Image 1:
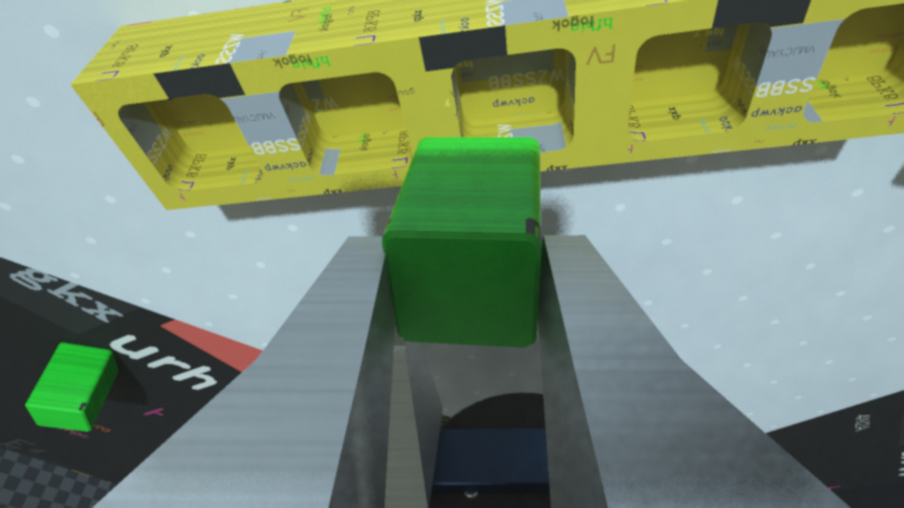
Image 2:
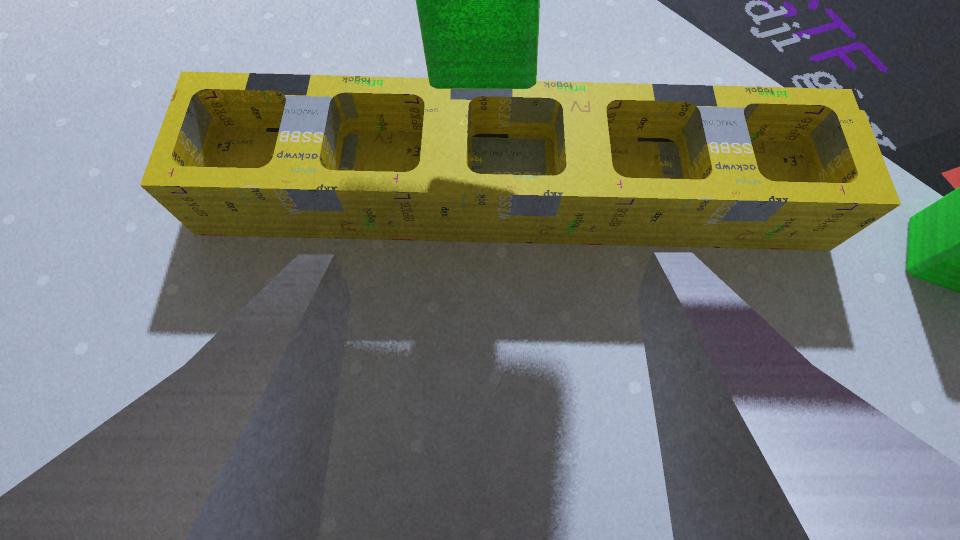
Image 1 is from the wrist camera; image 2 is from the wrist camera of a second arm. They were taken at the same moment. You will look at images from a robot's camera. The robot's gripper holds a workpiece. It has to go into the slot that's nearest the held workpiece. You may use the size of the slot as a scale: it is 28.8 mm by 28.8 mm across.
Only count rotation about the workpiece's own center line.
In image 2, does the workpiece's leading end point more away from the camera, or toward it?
Away
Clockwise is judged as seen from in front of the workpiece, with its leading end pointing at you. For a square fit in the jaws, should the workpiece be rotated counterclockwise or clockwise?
Counterclockwise
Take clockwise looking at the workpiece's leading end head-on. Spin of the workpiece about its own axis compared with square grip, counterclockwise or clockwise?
Clockwise
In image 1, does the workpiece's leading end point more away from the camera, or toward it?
Away
